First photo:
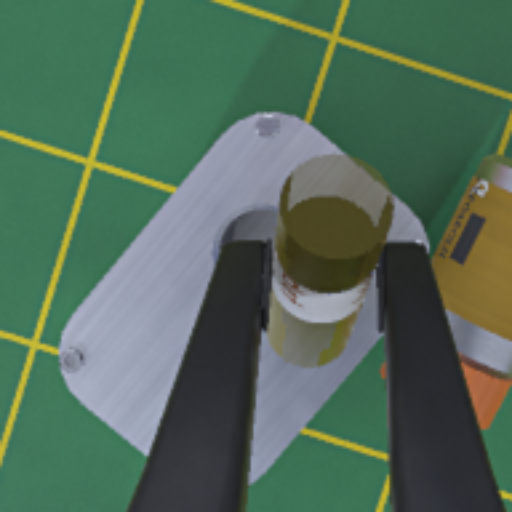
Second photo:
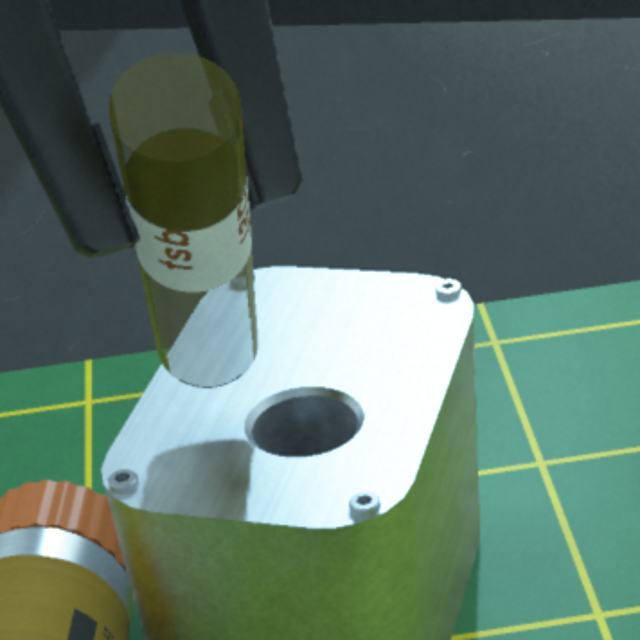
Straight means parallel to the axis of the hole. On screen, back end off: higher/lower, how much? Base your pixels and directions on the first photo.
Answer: Higher, 27°
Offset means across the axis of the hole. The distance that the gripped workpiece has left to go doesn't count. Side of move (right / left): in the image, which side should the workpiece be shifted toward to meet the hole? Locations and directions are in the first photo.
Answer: Left
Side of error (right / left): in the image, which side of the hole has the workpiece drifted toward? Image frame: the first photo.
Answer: Right
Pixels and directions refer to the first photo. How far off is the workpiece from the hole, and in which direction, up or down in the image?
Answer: 13.0 mm down
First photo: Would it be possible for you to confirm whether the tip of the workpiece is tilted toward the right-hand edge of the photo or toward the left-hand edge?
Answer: It is tilted toward the left-hand edge.
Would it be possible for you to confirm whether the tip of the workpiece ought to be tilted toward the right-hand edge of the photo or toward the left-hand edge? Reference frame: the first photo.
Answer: It ought to be tilted toward the right-hand edge.
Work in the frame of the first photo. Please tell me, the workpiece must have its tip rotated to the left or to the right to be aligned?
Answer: To the right.
